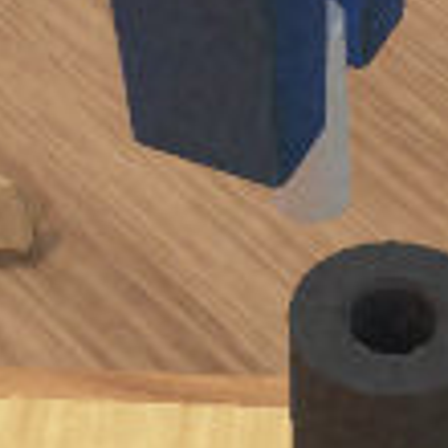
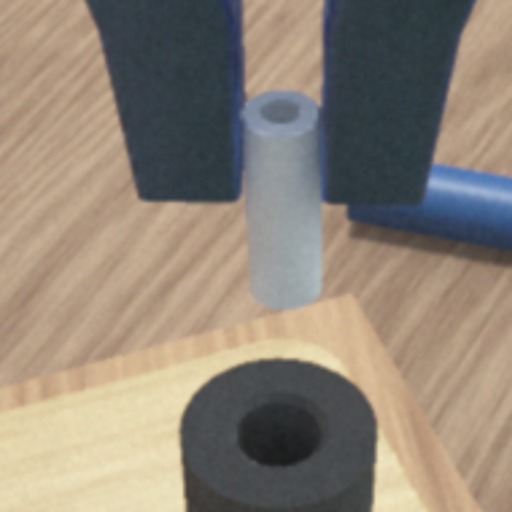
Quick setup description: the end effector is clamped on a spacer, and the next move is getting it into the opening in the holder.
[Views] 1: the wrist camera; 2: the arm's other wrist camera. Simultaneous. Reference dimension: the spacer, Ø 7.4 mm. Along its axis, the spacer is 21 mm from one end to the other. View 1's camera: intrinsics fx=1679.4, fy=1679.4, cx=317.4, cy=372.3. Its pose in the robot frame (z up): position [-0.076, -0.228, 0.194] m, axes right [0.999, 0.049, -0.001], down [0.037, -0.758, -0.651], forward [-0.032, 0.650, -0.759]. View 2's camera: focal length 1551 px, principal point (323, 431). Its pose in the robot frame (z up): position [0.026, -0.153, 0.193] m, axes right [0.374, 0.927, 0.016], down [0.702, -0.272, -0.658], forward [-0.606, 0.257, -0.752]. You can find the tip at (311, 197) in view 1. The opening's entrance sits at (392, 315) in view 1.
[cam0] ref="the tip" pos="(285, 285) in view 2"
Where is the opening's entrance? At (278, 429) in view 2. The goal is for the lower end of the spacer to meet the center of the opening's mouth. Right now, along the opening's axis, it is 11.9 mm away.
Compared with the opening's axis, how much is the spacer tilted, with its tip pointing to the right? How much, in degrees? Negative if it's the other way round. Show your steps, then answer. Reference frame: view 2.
Tip at (285, 285)
20 mm back along its center line: (281, 122)
If it were straight, that would be at (285, 127)
The difference has a component of 4.0 px to the left
At about 10.84 px/mm, that's 4.0 / 10.84 = 0.4 mm
Its tail end leans asin(0.4 / 20) = 1° that way, so its tip points to the right
Answer: 1

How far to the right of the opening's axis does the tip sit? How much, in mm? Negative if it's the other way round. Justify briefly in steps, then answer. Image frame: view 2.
Tip at (285, 285), opening at (278, 429)
Gap along the axis ≈ 11.9 mm
Pushed straight in, it lands at (285, 366)
Its miss has a component of 7.7 px to the right
Scale that way ≈ 9.47 px/mm
Offset = 7.7 / 9.47 = 0.8 mm
Answer: 0.8

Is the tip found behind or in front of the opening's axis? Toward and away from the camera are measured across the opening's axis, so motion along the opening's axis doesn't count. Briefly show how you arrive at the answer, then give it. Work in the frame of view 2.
View 2: tip at (285, 285), opening at (278, 429)
View 1: tip at (311, 197), opening at (392, 315)
Let g be the gap along the axis, d the offset away from view 2's camera, and s the offset to the right in view 2
s ≈ 0.8 mm
In view 2 it looks 14.6 mm out along the axis: 0.66 g + 0.75 d = 14.6
In view 1 it looks -8.2 mm across the axis (right is positive): -0.94 d + 0.34 s = -8.2
Solving: g = 11.9 mm, d = 9.0 mm
Answer: behind

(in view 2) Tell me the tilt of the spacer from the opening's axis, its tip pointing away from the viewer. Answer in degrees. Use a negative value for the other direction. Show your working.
If it were straight, the spacer would be seen about 47° from end-on
It's seen about 49° from end-on
Its tail end leans 49 - 47 = 2° away from the viewer, so its tip points toward the viewer
Answer: -2

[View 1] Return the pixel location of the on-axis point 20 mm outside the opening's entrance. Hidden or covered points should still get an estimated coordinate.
(400, 164)

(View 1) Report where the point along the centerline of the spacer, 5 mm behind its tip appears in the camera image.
(309, 157)

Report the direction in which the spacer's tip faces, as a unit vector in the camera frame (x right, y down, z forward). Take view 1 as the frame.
[0.04, 0.65, 0.76]

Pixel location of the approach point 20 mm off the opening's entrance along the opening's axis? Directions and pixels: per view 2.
(277, 289)

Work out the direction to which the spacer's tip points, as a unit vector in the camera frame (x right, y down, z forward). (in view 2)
[0.00, 0.68, 0.73]

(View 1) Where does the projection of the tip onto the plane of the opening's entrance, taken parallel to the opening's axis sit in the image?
(312, 283)
